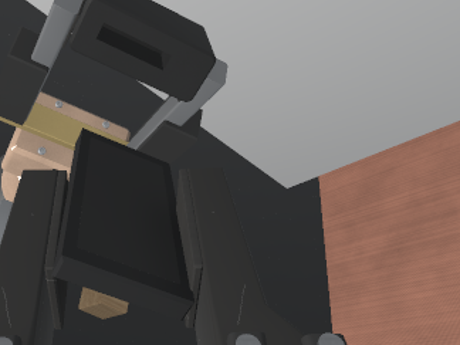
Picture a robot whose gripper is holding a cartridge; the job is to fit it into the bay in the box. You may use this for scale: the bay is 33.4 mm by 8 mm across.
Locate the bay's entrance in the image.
[134, 47]
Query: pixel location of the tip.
[123, 152]
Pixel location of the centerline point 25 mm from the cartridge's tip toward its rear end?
[123, 191]
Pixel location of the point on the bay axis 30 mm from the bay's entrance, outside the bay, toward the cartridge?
[134, 74]
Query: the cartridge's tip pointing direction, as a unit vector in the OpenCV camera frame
[-0.01, -0.45, 0.89]
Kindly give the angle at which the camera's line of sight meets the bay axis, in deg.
20
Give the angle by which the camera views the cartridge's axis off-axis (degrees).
27
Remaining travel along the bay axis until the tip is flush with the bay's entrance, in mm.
69.6 mm
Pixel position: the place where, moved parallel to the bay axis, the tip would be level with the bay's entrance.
[124, 70]
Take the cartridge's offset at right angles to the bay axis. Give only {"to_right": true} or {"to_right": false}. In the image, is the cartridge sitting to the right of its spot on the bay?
{"to_right": false}
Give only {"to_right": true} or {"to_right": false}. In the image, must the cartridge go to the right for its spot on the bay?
{"to_right": true}
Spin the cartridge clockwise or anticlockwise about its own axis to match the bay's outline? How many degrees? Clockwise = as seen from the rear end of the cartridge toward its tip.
1° clockwise
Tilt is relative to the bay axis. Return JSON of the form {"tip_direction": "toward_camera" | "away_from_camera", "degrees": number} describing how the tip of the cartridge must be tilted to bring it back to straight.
{"tip_direction": "toward_camera", "degrees": 5}
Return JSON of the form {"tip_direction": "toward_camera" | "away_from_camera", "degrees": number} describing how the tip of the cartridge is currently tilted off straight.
{"tip_direction": "away_from_camera", "degrees": 5}
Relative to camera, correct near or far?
Near
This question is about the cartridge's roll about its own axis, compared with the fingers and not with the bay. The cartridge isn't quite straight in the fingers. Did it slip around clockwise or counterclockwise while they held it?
It slipped around clockwise, 25 degrees.
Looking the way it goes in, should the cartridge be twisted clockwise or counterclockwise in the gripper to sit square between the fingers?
It should be twisted counterclockwise in the gripper.
